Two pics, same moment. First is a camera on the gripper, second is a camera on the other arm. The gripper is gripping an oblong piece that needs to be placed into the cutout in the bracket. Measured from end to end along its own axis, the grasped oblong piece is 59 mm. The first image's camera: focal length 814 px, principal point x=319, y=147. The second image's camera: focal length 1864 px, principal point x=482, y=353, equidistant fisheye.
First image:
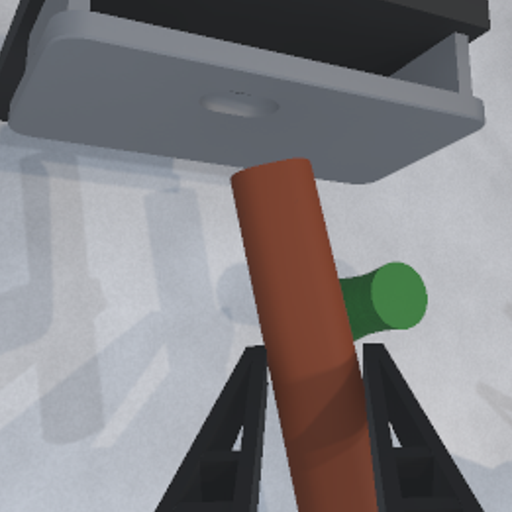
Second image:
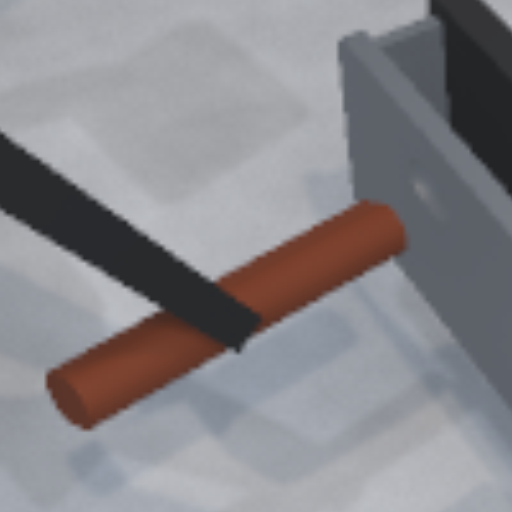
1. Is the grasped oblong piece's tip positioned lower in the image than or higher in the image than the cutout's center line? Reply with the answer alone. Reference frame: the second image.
lower
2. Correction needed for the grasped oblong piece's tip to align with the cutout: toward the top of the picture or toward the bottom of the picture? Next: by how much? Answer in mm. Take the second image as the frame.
2 mm up
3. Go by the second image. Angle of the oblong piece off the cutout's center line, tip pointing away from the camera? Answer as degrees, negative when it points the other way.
11
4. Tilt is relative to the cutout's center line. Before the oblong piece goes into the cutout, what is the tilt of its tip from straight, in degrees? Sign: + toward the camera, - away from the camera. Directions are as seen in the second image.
-11°
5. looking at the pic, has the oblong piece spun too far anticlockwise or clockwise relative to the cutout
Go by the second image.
anticlockwise
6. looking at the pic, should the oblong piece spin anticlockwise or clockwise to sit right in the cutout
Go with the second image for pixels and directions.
clockwise
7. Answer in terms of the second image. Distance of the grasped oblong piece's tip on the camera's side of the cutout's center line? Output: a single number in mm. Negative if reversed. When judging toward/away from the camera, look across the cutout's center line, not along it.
5
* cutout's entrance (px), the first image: x=239, y=104
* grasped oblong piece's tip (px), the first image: x=270, y=171
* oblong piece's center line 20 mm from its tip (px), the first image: x=297, y=293
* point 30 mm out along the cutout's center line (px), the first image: x=235, y=287
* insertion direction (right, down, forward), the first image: [-0.02, -0.94, 0.34]
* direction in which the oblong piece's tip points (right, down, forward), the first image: [-0.23, -0.92, 0.31]
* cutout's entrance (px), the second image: x=429, y=191
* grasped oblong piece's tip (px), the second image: x=381, y=226
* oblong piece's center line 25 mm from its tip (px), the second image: x=255, y=296
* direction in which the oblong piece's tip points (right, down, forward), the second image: [0.75, -0.46, 0.48]
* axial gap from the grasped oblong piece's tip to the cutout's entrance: 11 mm
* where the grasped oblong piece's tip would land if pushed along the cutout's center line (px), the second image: x=443, y=200
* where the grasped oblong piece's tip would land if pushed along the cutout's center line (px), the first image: x=270, y=105
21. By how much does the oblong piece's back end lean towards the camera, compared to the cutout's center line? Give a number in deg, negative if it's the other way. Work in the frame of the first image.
0
